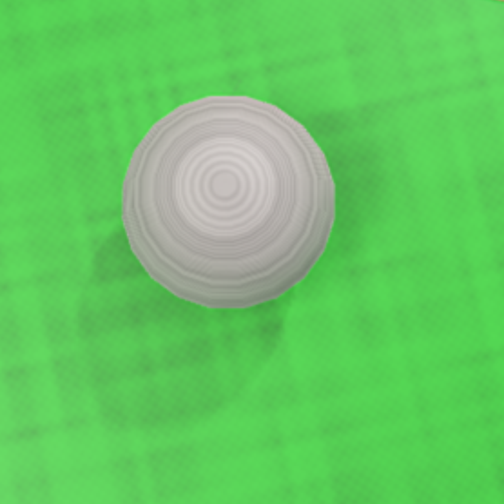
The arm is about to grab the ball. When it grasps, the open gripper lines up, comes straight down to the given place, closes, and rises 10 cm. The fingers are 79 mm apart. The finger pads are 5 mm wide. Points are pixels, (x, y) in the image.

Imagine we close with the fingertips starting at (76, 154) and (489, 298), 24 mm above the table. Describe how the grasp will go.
It's held firmly, and lifts cleanly.
